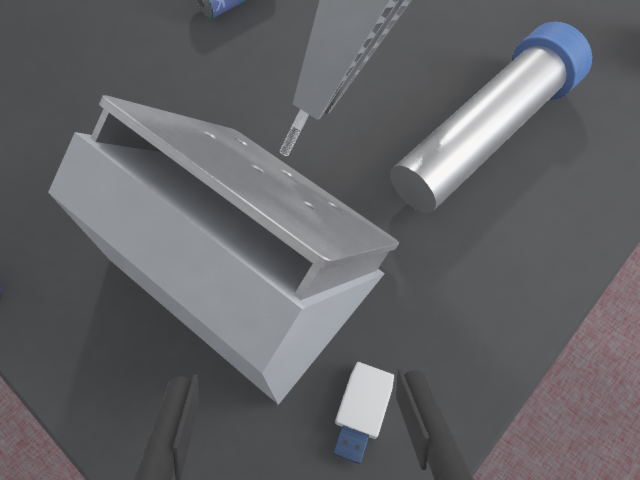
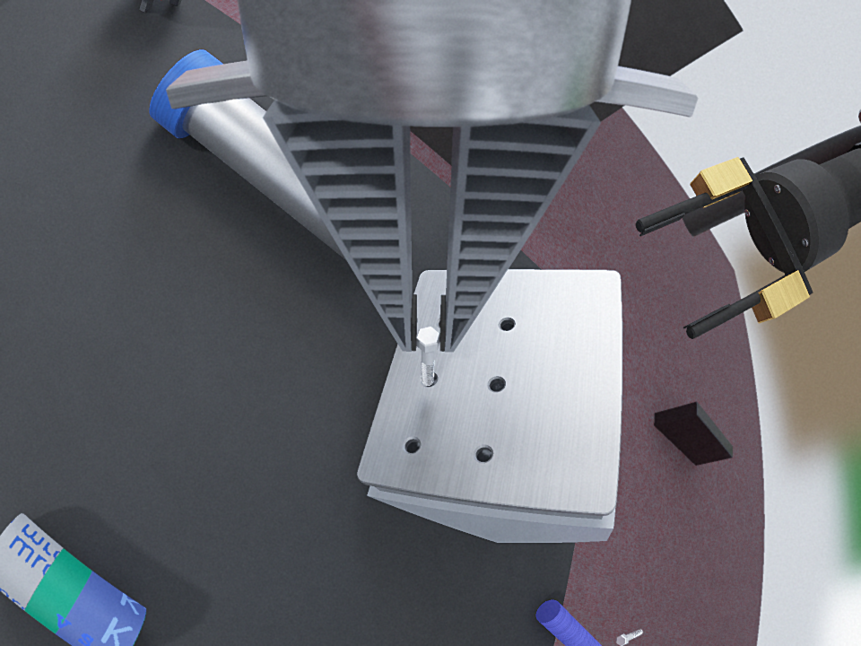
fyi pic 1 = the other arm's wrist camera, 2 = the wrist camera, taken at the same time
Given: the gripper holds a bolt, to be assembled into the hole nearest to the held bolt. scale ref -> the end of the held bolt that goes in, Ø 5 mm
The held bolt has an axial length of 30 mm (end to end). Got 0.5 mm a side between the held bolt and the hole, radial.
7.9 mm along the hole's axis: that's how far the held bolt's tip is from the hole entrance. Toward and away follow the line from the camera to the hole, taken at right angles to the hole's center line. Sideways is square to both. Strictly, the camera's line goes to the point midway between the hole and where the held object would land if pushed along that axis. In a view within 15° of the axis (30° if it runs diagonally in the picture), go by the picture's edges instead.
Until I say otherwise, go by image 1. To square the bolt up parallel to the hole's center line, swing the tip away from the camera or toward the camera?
Toward
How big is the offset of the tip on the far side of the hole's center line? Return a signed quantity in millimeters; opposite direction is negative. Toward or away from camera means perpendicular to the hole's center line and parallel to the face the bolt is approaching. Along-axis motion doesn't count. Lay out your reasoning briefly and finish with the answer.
Image 1: tip at (284, 153), hole at (286, 173)
Image 2: tip at (427, 380), hole at (429, 379)
Let g be the gap along the axis, d the offset away from image 1's camera, and s the offset to the right in image 1
s ≈ -5.7 mm
In image 1 it looks 7.7 mm out along the axis: 0.98 g + 0.18 d = 7.7
In image 2 it looks -0.9 mm across the axis (right is positive): -0.98 d + 0.22 s = -0.9
Solving: g = 7.9 mm, d = -0.4 mm
Answer: -0.4
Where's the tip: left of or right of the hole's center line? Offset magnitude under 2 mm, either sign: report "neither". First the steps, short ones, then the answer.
Tip at (284, 153), hole at (286, 173)
Gap along the axis ≈ 7.9 mm
Pushed straight in, it lands at (276, 167)
Its miss has a component of 11.7 px left
Scale that way ≈ 2.07 px/mm
Offset = 11.7 / 2.07 = 5.7 mm
Answer: Left
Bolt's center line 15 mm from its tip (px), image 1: (297, 126)
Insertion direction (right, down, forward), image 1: [-0.50, 0.83, 0.25]
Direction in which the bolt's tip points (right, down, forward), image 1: [-0.44, 0.74, 0.50]
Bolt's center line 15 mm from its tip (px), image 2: (427, 359)
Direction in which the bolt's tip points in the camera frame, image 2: [-0.01, 0.63, 0.78]
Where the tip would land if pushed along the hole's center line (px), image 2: (432, 390)
